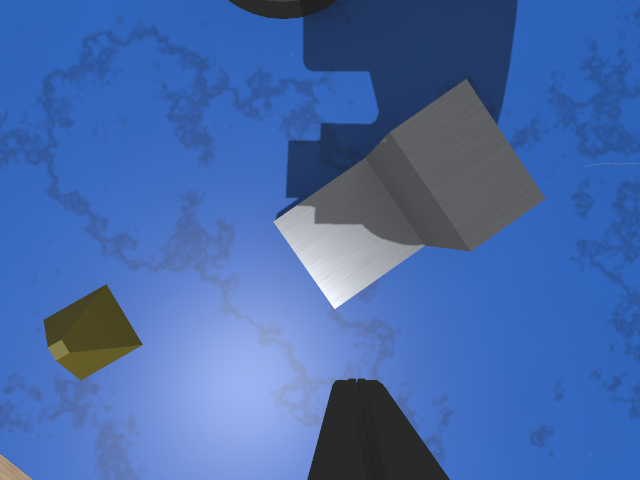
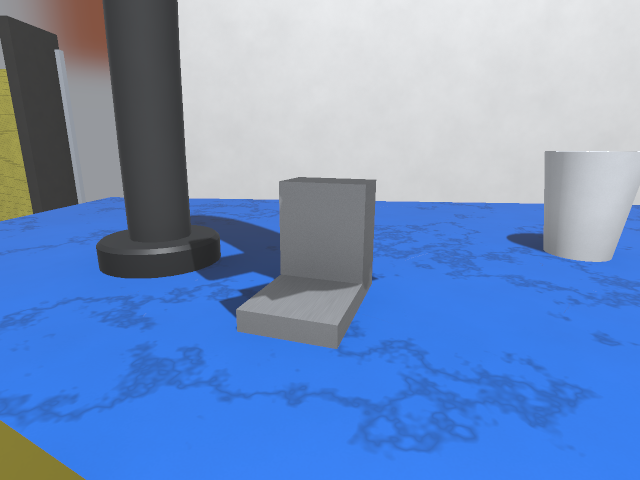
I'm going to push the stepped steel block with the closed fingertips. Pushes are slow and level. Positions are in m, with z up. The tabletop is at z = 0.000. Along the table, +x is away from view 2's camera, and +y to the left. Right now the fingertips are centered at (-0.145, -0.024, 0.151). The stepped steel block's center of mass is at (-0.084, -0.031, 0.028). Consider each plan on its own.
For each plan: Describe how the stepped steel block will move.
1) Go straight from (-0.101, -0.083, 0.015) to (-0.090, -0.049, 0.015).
It slides along with almost no turn.
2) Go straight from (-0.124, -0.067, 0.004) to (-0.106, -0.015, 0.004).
It slides, and turns clockwise by about 40° (seen from above).
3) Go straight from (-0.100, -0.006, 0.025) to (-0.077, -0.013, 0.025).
It slides, and turns clockwise by about 5° (seen from above).
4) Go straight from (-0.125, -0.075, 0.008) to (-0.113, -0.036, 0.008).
It slides, and turns clockwise by about 15° (seen from above).
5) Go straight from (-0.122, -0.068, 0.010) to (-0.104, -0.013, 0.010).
It slides, and turns clockwise by about 45° (seen from above).
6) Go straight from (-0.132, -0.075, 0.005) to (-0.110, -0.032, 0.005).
It slides, and turns clockwise by about 20° (seen from above).
